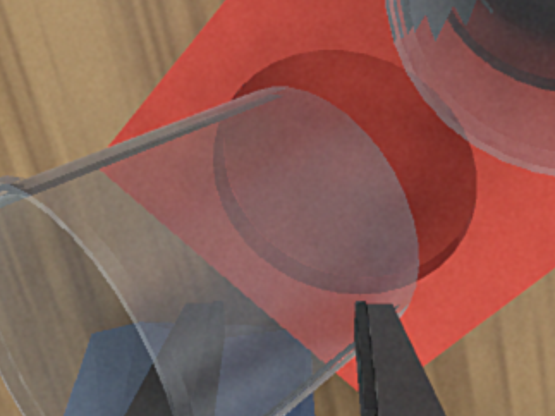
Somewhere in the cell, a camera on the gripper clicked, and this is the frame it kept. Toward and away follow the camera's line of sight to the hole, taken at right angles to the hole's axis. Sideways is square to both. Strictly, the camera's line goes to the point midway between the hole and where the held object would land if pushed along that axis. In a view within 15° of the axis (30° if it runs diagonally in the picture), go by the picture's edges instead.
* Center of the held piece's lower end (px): [309, 215]
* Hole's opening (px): [340, 179]
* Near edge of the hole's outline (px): [400, 67]
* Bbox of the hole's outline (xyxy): [213, 51, 476, 293]
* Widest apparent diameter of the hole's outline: 270 px
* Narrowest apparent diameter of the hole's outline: 235 px
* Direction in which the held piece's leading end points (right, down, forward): [0.67, -0.36, 0.65]
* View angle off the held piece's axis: 52°
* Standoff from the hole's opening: 12.9 mm
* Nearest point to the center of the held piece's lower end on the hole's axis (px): [323, 213]
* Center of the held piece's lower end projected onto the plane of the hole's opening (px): [328, 181]
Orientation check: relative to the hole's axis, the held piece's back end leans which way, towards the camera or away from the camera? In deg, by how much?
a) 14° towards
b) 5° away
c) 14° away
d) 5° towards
c
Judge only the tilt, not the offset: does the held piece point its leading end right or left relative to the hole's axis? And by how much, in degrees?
Right, 24°
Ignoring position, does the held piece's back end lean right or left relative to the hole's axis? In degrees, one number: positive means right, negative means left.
-24
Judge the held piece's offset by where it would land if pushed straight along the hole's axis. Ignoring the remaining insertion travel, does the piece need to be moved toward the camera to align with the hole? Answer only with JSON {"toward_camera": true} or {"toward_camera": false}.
{"toward_camera": true}
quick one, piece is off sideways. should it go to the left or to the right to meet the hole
to the right
